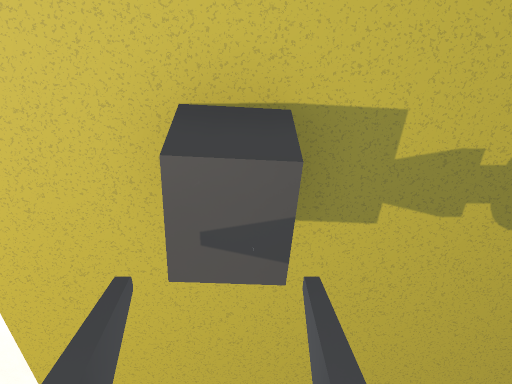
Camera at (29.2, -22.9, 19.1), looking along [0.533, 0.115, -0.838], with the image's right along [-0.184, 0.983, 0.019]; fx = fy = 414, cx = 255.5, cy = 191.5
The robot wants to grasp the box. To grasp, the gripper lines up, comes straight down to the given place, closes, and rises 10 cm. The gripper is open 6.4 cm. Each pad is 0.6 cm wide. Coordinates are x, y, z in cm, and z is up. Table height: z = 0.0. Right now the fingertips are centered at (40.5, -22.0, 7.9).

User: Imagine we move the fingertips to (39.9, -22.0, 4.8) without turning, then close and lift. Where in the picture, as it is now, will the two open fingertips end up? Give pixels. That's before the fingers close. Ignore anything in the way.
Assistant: (151, 220) and (299, 220)

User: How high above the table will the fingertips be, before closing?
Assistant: 4.8 cm

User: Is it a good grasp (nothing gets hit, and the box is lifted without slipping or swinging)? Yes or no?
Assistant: Yes

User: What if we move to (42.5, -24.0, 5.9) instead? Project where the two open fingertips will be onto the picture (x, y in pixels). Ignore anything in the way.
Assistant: (95, 274) and (243, 274)

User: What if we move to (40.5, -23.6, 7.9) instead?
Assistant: (88, 276) and (261, 276)

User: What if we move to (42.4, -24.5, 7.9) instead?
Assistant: (67, 309) and (230, 309)
